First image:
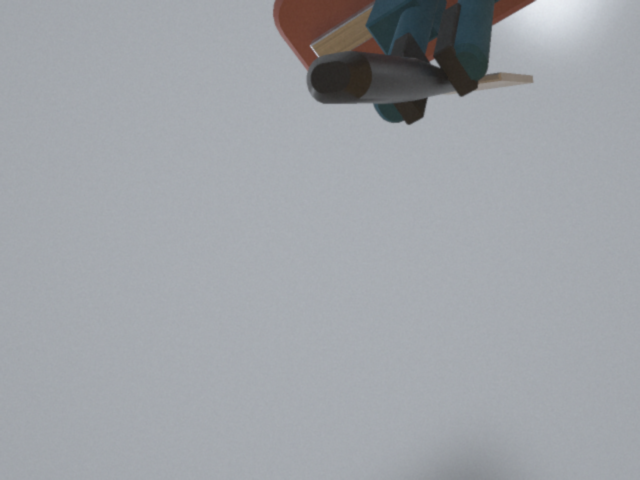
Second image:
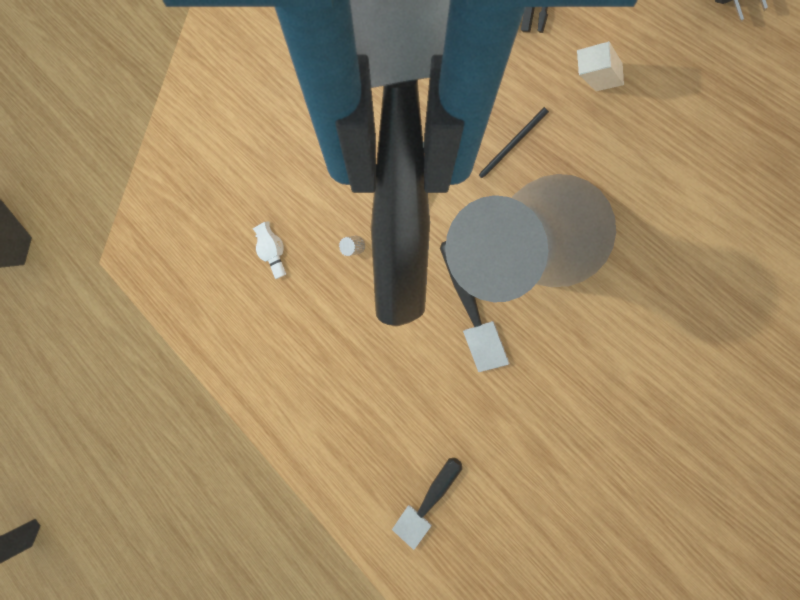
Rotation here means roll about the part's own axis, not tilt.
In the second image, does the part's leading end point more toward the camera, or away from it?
away

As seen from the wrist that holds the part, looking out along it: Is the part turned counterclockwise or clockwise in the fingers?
counterclockwise

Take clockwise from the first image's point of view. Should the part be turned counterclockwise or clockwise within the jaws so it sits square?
counterclockwise

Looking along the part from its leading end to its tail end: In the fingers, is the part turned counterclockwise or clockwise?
clockwise

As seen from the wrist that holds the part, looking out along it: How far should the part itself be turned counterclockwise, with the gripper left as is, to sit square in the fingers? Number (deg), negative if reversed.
-20
